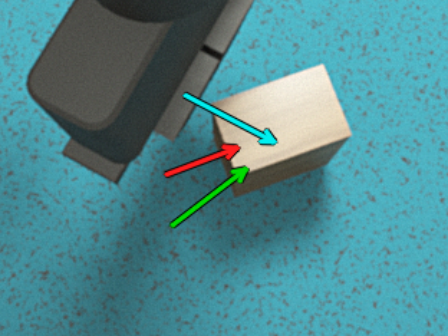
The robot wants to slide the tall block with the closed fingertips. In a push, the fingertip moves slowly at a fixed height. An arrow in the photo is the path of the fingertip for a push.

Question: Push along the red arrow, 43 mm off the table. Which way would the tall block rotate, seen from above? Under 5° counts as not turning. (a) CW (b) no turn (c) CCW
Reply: b

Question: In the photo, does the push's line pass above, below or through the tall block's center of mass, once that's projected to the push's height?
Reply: Through it

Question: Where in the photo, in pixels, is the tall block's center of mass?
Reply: (274, 137)

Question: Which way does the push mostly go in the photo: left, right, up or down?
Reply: right
